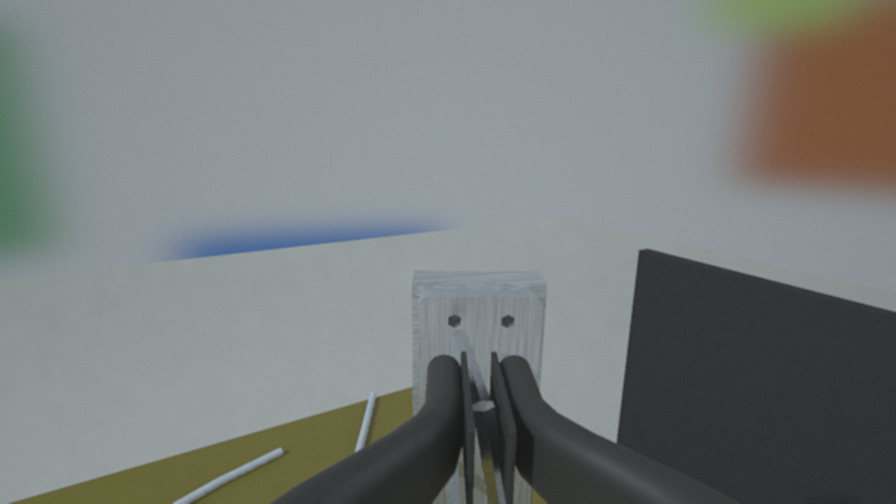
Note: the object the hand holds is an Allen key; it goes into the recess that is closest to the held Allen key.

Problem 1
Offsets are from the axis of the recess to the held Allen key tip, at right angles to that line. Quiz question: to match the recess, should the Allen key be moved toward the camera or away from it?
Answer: Toward it
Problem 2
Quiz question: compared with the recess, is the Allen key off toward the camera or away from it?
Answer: Away from it
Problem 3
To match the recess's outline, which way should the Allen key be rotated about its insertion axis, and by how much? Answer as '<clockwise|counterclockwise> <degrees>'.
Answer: clockwise 10
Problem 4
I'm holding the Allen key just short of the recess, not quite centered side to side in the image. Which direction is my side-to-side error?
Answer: Rightward.
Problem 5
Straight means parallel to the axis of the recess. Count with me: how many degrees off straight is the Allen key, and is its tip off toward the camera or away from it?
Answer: 9 degrees, away from the camera.
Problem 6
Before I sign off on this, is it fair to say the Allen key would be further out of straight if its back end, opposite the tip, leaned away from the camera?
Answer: No
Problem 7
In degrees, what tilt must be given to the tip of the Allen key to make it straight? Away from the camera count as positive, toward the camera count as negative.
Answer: -9°
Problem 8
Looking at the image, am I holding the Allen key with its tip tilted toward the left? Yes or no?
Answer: Yes
